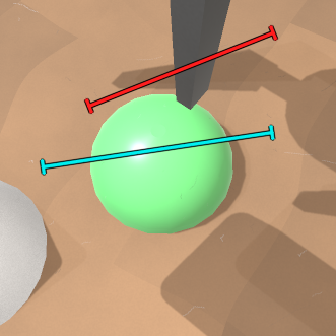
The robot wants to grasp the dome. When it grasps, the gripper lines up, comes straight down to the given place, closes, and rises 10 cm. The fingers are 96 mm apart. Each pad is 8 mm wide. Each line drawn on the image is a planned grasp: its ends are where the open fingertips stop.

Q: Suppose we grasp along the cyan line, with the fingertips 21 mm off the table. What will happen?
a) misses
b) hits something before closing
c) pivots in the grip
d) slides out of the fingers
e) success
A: d
